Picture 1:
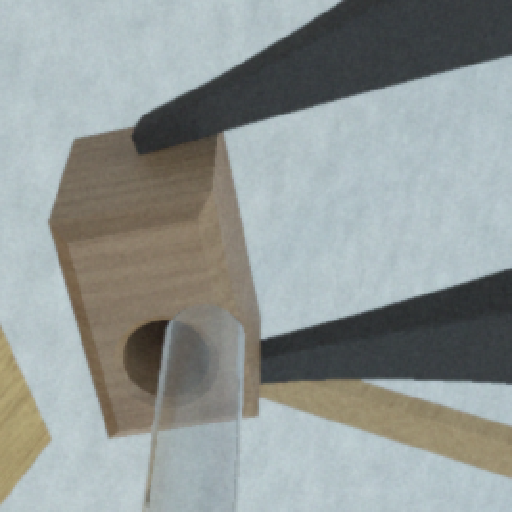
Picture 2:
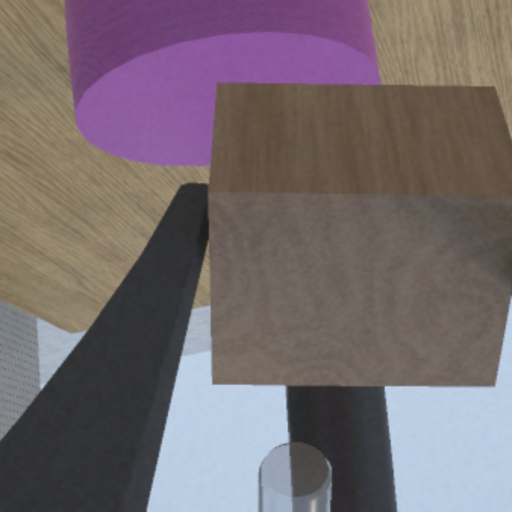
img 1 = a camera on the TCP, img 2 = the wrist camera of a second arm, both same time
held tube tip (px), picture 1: [205, 336]
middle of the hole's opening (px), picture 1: [165, 363]
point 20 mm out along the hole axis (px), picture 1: [155, 440]
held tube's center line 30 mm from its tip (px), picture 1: [193, 472]
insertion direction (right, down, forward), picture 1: [0.10, -0.58, 0.81]
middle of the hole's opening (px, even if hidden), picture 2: [386, 336]
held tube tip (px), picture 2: [295, 468]
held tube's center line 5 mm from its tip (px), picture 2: [294, 492]
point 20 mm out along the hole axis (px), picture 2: [376, 435]
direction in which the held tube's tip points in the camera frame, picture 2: [0.02, -0.84, -0.55]
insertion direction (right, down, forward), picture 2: [0.02, -0.84, -0.55]
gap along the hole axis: 16.5 mm
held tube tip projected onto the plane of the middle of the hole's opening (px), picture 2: [299, 384]
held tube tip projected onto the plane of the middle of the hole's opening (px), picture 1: [210, 277]

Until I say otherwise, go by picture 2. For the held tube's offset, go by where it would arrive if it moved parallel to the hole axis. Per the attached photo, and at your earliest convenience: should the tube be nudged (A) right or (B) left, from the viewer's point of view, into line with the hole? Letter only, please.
A

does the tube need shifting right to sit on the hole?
yes

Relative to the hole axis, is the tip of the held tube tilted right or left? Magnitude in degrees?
left, 0.4 degrees

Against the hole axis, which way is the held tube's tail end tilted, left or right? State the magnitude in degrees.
right, 0.4 degrees

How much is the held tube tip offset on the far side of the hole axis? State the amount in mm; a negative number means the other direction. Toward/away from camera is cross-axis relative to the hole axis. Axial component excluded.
-10.1

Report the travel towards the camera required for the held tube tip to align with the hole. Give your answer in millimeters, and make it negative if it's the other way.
-10.1
